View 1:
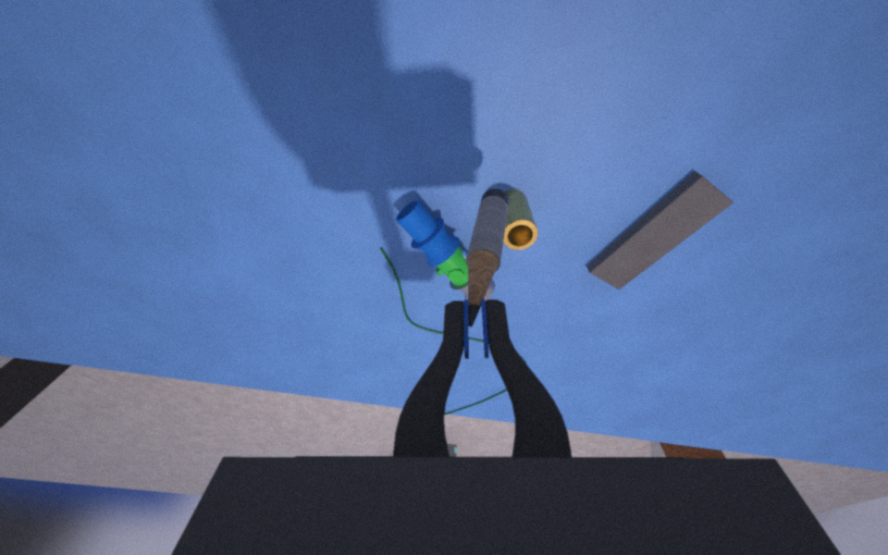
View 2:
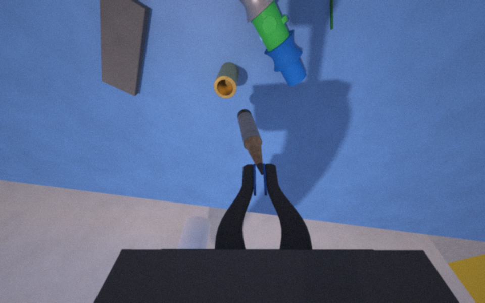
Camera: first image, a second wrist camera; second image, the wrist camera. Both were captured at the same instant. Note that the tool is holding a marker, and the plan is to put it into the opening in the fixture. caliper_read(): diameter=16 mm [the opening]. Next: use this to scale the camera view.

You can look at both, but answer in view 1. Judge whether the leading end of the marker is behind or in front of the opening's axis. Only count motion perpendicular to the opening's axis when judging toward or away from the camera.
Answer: In front
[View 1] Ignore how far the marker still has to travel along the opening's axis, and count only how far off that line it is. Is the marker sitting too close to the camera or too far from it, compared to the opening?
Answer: Too close
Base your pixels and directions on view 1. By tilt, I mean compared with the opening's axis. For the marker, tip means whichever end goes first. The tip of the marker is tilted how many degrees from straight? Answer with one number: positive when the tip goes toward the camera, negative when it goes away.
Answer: +2°
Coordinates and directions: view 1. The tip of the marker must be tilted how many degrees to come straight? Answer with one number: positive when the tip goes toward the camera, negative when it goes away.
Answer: -2°
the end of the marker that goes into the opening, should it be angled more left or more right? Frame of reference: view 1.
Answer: left
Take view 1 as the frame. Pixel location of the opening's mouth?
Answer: [520, 235]
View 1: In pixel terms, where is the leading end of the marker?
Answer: [495, 200]
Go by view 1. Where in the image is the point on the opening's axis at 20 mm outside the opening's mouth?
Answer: [525, 254]
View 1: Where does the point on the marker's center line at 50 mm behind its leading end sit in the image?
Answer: [483, 258]
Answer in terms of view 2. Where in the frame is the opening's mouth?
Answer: [225, 88]
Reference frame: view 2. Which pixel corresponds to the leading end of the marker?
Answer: [244, 115]
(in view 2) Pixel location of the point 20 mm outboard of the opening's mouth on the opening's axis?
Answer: [222, 97]
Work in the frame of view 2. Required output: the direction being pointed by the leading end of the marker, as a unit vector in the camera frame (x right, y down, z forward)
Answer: [-0.14, -0.62, 0.77]
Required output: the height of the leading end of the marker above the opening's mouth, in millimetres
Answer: 5.9 mm
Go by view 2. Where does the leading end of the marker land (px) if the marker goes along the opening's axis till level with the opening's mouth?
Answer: [244, 112]
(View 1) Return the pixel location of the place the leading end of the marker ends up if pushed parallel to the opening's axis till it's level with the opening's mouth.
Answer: [494, 195]
